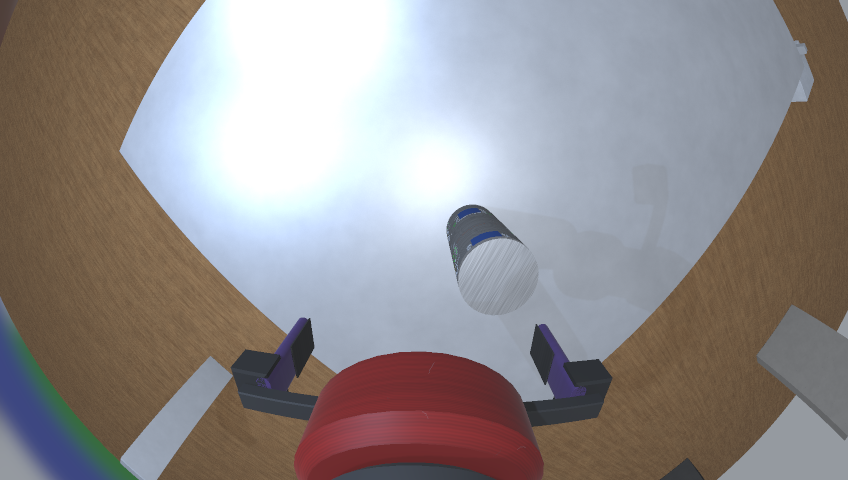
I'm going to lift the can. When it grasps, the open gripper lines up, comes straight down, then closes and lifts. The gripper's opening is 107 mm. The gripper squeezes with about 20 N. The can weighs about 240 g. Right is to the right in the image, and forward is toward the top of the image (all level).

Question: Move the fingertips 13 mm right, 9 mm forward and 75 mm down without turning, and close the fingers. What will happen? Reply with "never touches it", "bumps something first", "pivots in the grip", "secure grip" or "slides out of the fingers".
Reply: bumps something first
